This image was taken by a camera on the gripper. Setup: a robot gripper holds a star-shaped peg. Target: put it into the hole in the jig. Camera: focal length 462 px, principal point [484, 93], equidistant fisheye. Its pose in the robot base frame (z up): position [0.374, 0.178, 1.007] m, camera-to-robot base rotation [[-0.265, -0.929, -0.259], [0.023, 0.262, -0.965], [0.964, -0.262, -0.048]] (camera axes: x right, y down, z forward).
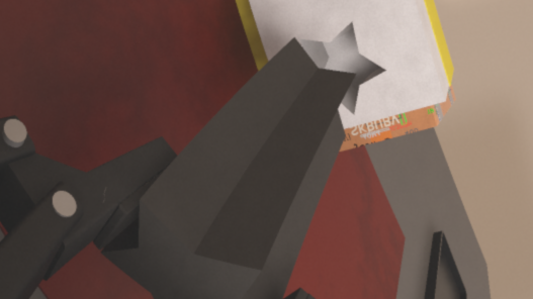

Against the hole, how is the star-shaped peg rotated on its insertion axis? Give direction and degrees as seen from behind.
Anticlockwise 23°
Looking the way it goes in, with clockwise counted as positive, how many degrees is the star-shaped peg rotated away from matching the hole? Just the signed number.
-23
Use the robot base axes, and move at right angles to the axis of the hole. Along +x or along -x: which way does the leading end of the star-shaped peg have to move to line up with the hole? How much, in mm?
0.4 mm +x
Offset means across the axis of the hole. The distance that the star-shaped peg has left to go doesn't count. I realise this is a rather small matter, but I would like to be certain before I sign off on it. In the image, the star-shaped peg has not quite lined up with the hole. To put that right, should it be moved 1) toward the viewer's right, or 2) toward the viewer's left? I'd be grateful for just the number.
1
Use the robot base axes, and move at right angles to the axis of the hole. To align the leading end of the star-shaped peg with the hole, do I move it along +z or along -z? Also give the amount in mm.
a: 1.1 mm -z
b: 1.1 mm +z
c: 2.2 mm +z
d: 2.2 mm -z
b
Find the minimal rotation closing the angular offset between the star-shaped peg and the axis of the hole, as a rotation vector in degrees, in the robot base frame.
[0, 0, -9]
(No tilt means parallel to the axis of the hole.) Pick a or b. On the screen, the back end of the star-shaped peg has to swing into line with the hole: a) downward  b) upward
b
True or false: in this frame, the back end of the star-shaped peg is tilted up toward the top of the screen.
False
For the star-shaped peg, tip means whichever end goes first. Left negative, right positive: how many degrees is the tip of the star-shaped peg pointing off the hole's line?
-2°
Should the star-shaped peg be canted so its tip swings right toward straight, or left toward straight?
Right
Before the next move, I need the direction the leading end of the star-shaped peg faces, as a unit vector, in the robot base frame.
[0.16, -0.99, 0.01]
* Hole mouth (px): [337, 68]
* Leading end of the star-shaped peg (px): [305, 94]
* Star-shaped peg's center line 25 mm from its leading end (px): [283, 125]
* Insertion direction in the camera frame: [-0.02, -0.26, 0.96]
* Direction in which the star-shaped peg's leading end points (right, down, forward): [-0.06, -0.41, 0.91]
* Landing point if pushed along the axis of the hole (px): [336, 70]
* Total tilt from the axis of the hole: 9°
